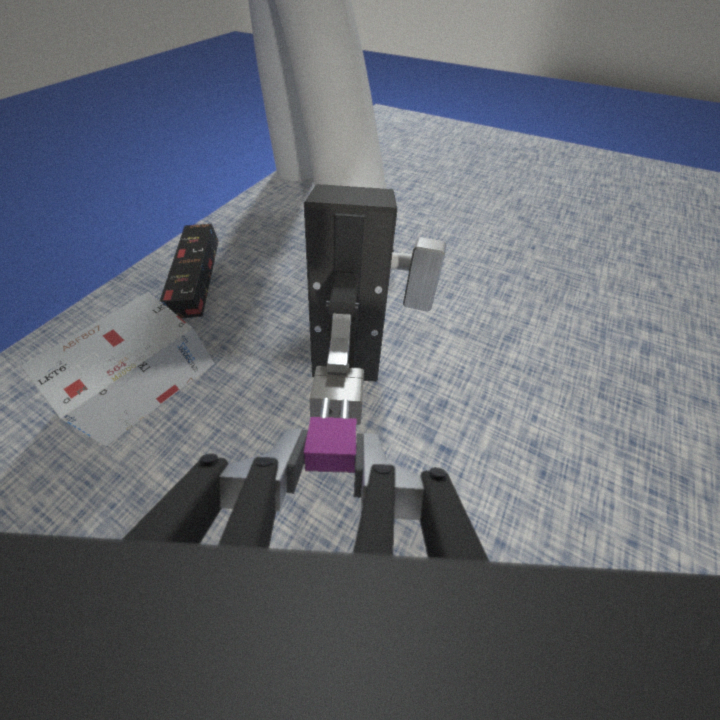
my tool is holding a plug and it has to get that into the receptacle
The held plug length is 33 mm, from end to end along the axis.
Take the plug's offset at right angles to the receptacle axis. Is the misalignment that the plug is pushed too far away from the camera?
No

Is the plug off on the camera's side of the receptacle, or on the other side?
the camera's side

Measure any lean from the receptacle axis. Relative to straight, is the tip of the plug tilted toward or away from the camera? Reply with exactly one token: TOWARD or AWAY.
AWAY

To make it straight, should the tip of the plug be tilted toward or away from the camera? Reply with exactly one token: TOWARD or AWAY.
TOWARD

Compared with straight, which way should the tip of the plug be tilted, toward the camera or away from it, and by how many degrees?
Toward the camera, 6.9°
